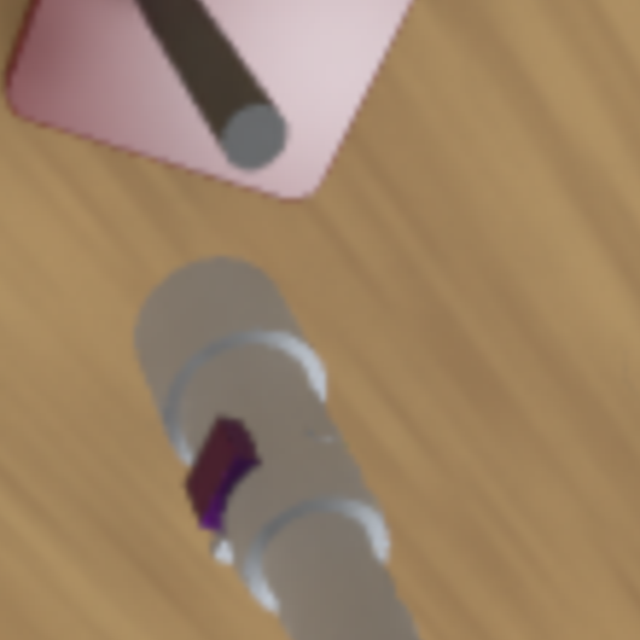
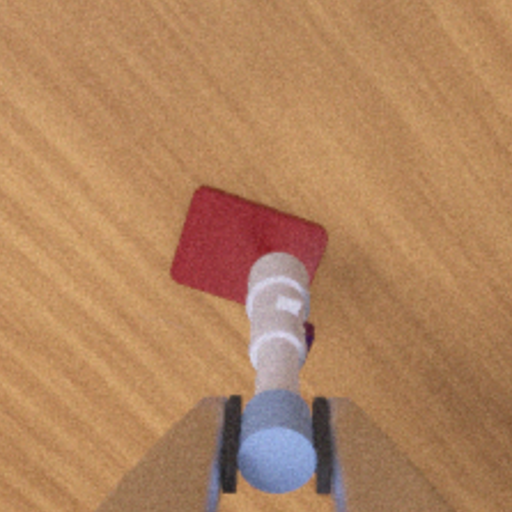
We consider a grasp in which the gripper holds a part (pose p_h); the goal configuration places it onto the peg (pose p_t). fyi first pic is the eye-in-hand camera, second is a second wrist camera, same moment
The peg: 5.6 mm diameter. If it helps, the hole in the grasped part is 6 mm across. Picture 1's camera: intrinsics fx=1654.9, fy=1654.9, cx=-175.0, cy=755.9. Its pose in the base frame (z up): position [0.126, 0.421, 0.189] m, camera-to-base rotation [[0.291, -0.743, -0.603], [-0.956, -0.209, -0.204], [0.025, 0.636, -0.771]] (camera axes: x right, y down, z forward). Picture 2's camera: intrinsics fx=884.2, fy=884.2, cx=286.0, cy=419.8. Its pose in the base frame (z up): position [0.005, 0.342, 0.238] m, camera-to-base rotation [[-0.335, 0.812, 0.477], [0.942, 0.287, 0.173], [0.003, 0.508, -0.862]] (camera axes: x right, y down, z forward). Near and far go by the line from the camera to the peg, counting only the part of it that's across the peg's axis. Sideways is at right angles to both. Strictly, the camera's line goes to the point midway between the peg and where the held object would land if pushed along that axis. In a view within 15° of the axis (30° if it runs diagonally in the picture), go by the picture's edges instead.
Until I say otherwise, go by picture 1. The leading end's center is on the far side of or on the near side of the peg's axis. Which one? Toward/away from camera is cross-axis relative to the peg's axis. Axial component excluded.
Far side

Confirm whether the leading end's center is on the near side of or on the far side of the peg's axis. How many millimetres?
Far side, 12.0 mm

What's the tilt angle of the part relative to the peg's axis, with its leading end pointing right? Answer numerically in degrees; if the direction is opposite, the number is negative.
0.0
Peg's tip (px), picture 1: [255, 138]
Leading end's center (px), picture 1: [208, 327]
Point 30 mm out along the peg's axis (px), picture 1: [350, 286]
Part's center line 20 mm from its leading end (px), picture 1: [259, 436]
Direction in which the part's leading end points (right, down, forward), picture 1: [-0.03, -0.64, 0.77]
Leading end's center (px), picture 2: [278, 280]
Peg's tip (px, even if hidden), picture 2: [267, 340]
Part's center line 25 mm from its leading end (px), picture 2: [278, 327]
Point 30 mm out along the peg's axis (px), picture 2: [264, 402]
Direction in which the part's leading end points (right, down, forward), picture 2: [0.00, -0.51, 0.86]
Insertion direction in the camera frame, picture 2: [0.00, -0.51, 0.86]
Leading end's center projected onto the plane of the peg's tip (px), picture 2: [278, 276]
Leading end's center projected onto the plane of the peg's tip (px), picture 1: [203, 316]
